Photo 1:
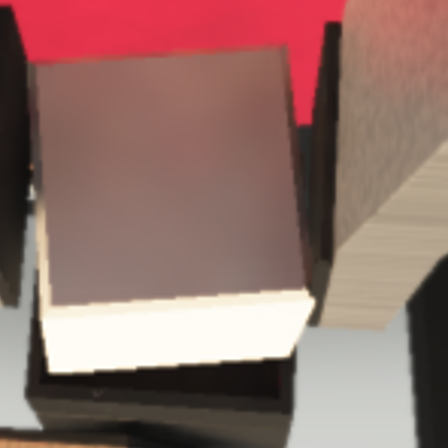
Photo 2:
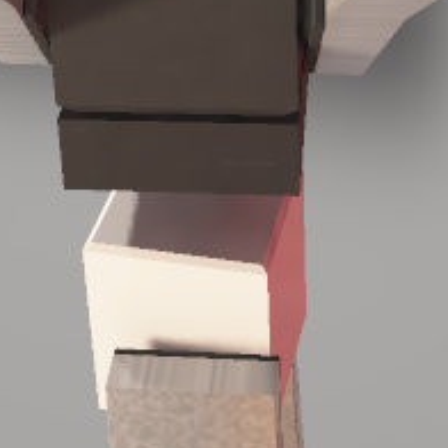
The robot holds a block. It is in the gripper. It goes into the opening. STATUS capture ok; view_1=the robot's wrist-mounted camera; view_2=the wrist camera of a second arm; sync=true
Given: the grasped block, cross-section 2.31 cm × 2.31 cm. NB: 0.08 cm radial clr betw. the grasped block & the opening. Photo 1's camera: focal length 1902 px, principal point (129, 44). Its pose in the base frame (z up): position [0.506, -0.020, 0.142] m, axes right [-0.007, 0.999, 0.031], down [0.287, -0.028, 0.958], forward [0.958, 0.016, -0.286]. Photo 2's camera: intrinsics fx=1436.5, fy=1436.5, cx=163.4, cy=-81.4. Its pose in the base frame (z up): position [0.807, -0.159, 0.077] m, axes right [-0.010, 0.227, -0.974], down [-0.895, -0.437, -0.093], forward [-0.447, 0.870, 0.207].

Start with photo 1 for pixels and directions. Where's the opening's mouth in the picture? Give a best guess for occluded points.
(167, 273)

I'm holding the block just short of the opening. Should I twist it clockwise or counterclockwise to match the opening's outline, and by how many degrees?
Clockwise, 8 degrees.

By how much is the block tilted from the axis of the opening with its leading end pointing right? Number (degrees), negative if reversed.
-3

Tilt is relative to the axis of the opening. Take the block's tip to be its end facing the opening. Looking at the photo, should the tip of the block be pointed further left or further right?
It should be pointed further right.

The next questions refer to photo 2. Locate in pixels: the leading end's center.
(196, 199)

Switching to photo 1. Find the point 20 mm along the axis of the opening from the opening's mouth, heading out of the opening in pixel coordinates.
(161, 225)

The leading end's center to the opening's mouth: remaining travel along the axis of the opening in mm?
10.0 mm

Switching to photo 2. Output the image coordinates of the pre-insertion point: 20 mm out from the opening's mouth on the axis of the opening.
(200, 262)

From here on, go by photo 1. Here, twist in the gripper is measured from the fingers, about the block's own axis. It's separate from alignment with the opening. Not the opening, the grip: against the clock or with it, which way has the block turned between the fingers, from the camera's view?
against

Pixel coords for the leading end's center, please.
(160, 250)

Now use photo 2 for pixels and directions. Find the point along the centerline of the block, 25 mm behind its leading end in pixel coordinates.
(205, 349)

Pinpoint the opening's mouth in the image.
(193, 130)

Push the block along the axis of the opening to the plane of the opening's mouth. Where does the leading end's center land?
(193, 131)

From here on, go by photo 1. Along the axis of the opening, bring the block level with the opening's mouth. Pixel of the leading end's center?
(163, 272)

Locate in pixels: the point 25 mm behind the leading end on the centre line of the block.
(167, 183)

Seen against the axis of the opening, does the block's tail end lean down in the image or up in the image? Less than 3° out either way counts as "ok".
ok
